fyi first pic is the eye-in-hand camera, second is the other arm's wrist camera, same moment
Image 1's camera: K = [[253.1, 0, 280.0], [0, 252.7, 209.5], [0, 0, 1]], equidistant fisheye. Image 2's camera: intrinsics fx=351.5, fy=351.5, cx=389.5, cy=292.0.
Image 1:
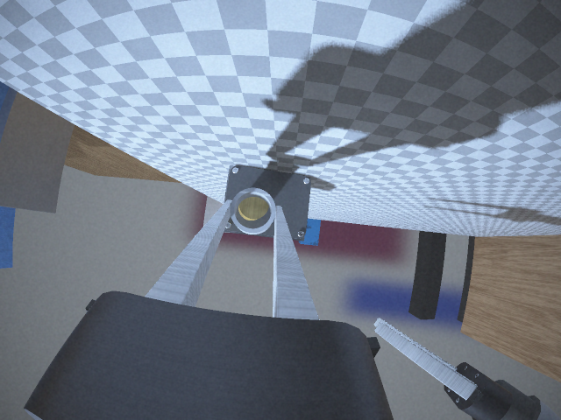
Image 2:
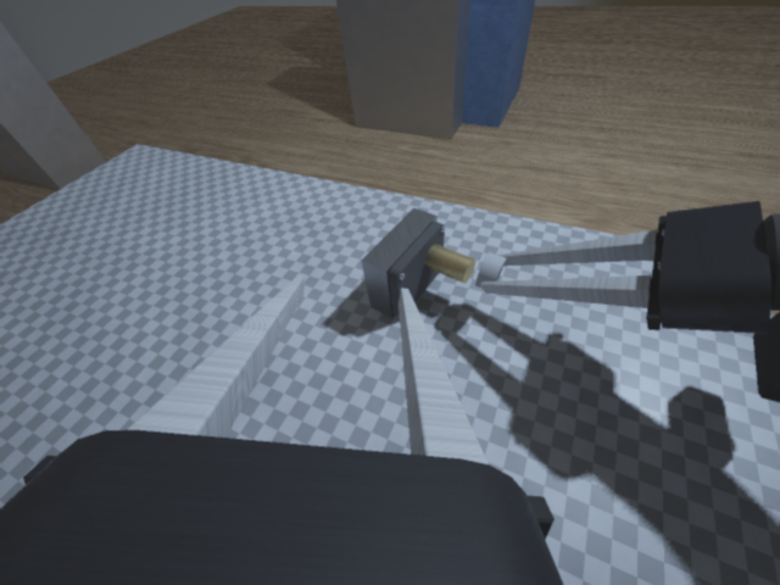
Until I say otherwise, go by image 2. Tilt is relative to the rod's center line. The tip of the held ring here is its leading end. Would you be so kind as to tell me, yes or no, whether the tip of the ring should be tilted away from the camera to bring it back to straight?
Yes
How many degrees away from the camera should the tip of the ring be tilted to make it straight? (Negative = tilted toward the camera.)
8°
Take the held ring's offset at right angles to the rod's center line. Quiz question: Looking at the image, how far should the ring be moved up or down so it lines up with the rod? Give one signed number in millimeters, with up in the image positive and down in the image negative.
-6 mm
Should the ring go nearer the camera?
No
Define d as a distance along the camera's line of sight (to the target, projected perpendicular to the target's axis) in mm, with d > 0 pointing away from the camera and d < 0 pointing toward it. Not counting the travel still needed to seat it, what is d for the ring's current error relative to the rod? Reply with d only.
-6
